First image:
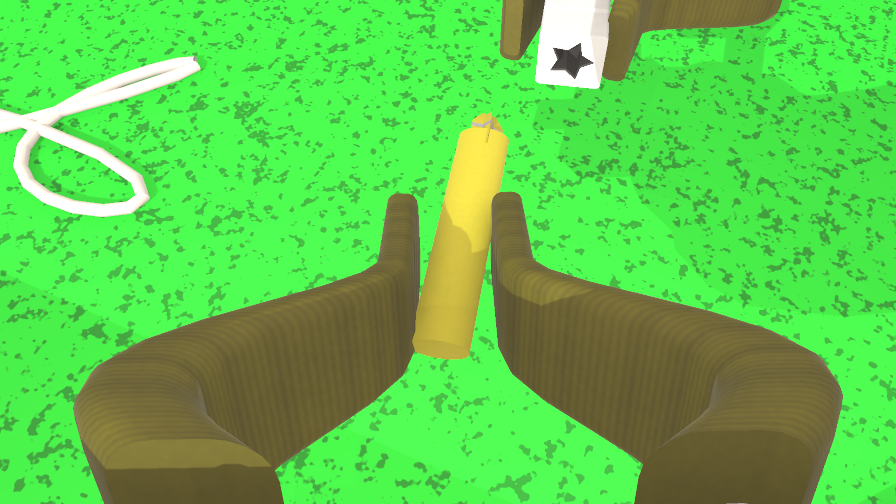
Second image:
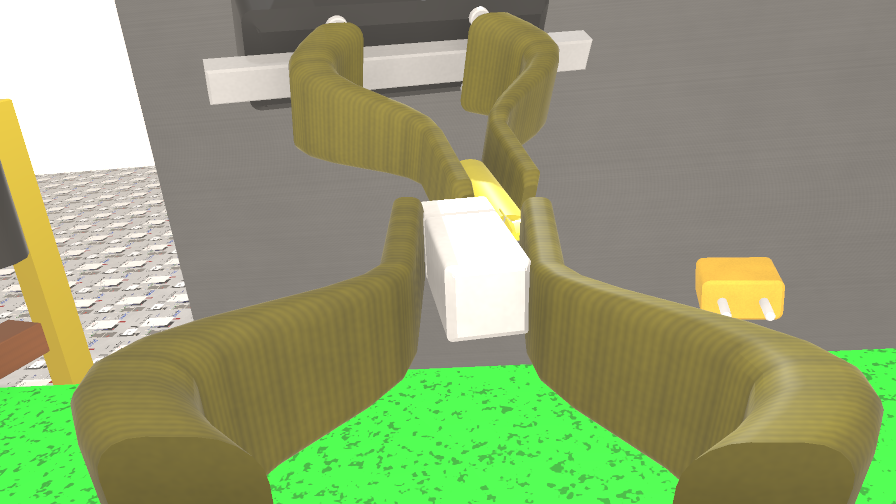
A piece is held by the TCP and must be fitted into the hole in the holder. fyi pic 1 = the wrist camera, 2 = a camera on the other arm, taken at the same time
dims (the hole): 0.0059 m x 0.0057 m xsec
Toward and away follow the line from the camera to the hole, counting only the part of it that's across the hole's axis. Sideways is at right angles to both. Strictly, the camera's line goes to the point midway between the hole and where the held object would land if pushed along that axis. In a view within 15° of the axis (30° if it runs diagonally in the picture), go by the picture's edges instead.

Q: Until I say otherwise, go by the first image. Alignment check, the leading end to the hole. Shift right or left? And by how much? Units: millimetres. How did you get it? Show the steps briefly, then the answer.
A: Leading end at [488, 117], hole at [570, 60]
Gap along the axis ≈ 8.4 mm
Pushed straight in, it lands at [496, 81]
Its miss has a component of 70.2 px left
Scale that way ≈ 6.55 px/mm
Offset = 70.2 / 6.55 = 10.7 mm
So: Right, 10.7 mm
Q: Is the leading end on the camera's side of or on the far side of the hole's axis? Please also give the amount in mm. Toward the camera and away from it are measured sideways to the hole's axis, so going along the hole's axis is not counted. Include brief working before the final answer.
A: The first image: leading end at [488, 117], hole at [570, 60]
The second image: leading end at [514, 237], hole at [454, 230]
Let g be the gap along the axis, d the offset away from the first image's camera, and s the offset to the right in the first image
s ≈ -10.7 mm
In the first image it looks 9.0 mm out along the axis: 0.61 g + 0.79 d + 0.06 s = 9.0
In the second image it looks -5.2 mm out along the axis: 0.38 g - 0.87 d + 0.31 s = -5.2
Solving: g = 8.3 mm, d = 5.8 mm
So: Far side, 5.8 mm
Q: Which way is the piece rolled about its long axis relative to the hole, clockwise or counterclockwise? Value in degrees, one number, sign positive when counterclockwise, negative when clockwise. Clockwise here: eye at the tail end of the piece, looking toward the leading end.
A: 0
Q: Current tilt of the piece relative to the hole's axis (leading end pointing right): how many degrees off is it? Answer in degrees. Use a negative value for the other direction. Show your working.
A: Leading end at [488, 117]
30 mm back along its center line: [454, 278]
If it were straight, that would be at [455, 279]
The difference has a component of 1.8 px left
At about 7.97 px/mm, that's 1.8 / 7.97 = 0.2 mm
Its tail end leans asin(0.2 / 30) = 0° that way
So: 0
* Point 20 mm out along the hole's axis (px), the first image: [559, 155]
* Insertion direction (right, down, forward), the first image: [0.17, -0.79, 0.59]
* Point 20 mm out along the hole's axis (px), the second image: [433, 189]
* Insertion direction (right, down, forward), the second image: [0.17, 0.37, -0.91]
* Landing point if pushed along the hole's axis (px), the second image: [529, 257]
